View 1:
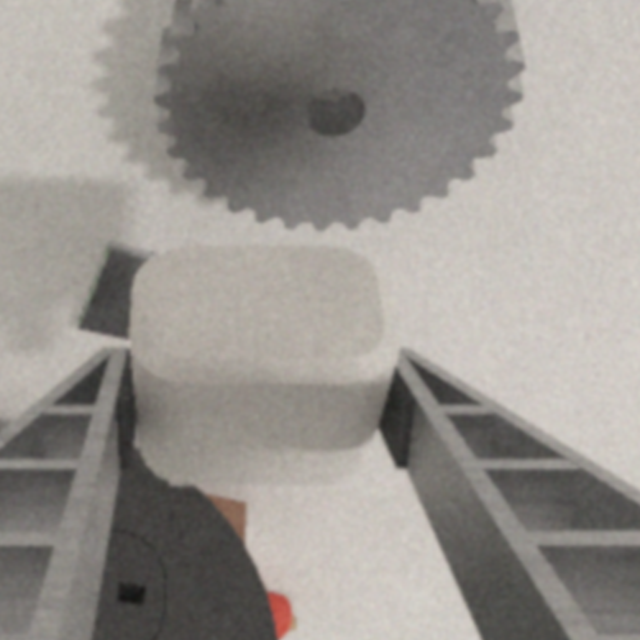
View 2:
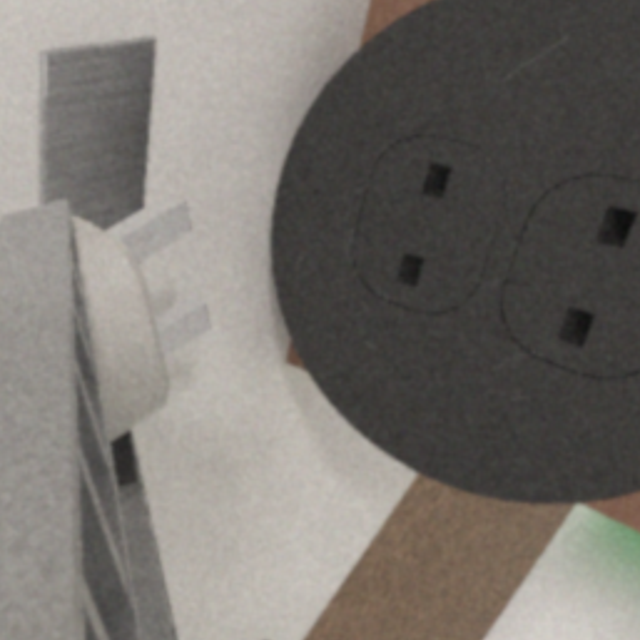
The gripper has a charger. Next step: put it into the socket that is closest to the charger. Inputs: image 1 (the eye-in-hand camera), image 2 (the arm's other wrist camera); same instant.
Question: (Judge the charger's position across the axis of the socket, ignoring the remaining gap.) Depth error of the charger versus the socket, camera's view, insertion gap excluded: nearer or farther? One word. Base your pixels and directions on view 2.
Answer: nearer

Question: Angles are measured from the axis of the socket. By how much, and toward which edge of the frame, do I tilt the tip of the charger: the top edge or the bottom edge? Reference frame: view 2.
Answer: 17° toward the bottom edge

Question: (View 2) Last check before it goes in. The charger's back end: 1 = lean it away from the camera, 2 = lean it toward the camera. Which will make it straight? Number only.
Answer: 2

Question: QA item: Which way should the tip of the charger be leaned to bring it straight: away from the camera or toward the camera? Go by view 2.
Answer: The tip should be leaned 19° away from the camera.

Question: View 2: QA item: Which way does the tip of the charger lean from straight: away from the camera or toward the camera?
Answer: The tip leans 19° toward the camera.

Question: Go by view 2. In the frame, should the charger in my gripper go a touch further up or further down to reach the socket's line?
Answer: down
